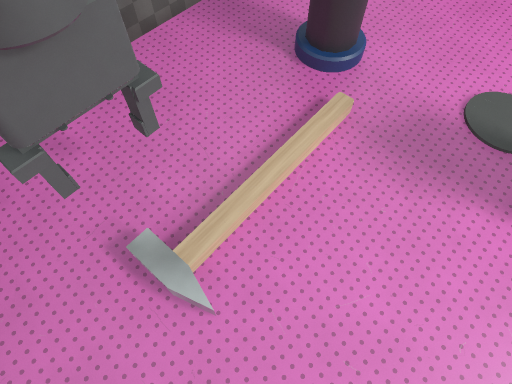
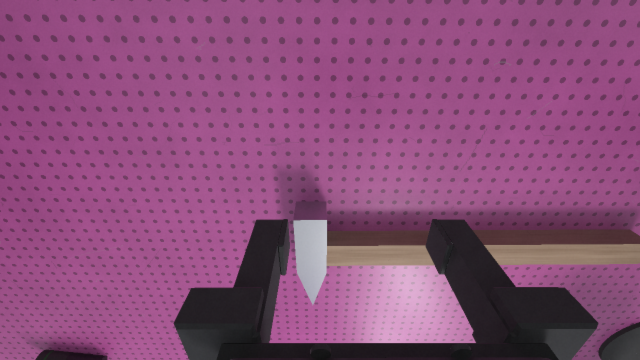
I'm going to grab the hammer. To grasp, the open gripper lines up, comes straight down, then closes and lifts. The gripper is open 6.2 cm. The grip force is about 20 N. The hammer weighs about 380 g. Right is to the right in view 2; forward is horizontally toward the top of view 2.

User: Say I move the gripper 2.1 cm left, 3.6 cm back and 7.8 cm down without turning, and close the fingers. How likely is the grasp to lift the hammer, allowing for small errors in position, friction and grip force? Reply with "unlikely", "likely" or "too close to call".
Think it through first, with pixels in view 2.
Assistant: Open fingertips: (274, 203) and (355, 202)
Their height above the table: 0.4 cm
Way in: clear.
The fingers overlap it by 2.0 cm from their tips.
Width at the pads: 2.3 cm
Once gripped, the pads press on it head-on.
Weight: about 380 g
Center of mass: (338, 247), 4.2 cm horizontally from the middle of where it's gripped
The pads can hold that.
Answer: likely
